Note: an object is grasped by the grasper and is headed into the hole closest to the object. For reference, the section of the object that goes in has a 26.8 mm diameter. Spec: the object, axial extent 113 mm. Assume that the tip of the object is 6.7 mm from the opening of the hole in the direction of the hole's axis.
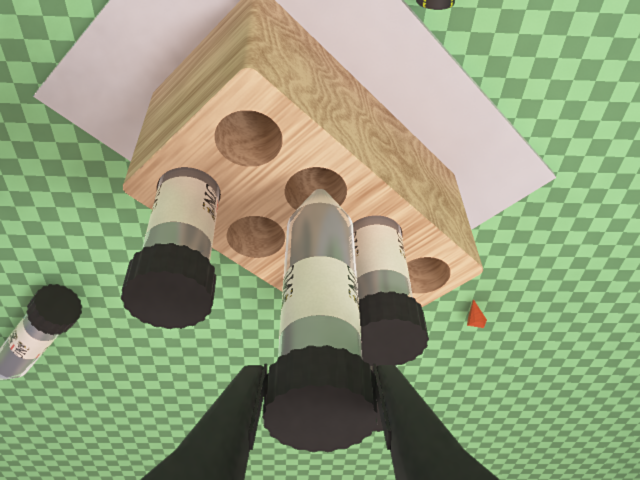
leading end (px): [320, 195]
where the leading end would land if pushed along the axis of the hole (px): [319, 185]
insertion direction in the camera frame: [-0.03, -0.70, 0.71]
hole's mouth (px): [315, 192]
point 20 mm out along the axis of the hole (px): [317, 222]
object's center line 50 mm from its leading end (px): [320, 273]

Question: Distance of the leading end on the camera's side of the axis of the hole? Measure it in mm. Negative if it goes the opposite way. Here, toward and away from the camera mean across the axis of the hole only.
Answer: 4

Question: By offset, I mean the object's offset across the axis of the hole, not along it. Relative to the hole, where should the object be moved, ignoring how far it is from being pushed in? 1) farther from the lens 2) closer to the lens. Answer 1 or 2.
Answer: 1

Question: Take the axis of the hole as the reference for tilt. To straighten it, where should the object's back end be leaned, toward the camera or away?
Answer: It should be leaned away from the camera.

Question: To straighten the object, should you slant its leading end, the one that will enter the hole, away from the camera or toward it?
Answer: toward

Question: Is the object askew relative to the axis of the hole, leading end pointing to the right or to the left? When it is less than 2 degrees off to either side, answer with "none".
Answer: none

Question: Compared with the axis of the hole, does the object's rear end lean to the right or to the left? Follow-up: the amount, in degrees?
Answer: left, 1 degree
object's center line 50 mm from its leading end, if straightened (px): [323, 281]
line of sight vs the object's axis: 35 degrees
